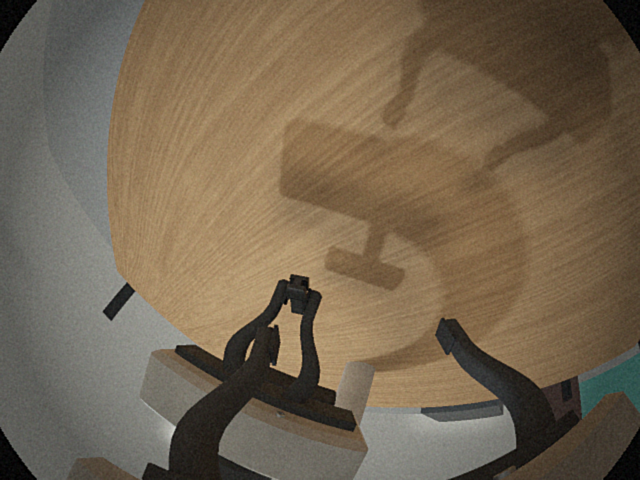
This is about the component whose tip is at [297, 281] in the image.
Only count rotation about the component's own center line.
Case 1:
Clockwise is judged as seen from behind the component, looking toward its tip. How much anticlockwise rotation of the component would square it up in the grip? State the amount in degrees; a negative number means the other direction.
9
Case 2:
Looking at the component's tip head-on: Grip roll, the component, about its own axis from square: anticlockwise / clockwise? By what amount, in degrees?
9 degrees anticlockwise
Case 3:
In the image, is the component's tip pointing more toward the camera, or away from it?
Toward
